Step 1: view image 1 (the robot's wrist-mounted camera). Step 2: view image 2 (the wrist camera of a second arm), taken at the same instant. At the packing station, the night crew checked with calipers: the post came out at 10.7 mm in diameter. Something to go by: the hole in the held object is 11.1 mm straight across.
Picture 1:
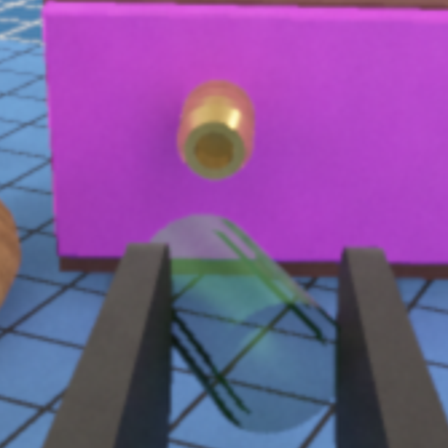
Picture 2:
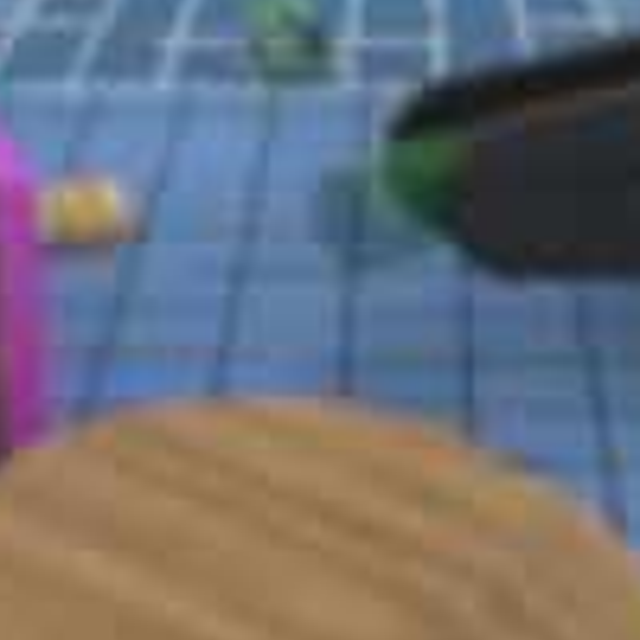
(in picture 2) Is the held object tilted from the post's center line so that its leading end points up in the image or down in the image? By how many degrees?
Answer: Down, 8.3°

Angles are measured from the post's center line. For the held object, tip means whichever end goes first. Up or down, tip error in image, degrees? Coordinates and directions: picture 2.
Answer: Down 8.3°

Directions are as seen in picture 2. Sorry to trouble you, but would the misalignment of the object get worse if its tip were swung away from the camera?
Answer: No

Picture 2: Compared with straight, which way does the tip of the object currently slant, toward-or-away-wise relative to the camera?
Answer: Toward the camera

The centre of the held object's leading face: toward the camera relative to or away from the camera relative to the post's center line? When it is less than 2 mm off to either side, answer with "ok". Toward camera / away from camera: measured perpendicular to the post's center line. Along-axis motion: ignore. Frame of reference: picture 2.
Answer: ok
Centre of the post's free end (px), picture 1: (214,150)
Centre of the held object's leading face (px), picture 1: (196,272)
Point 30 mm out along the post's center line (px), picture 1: (204,235)
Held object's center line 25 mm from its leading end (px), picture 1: (276,365)
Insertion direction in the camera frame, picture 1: [0.00, -0.47, 0.88]
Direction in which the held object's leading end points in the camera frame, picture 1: [-0.36, -0.42, 0.83]
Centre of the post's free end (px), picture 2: (118,216)
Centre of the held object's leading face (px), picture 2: (346,221)
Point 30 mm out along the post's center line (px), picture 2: (339,187)
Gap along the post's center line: 30.6 mm
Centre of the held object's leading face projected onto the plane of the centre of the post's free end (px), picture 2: (122,251)
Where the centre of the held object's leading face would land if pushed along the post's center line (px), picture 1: (207,181)

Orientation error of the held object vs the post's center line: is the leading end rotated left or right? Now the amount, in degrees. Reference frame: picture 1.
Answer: Left, 21.1°
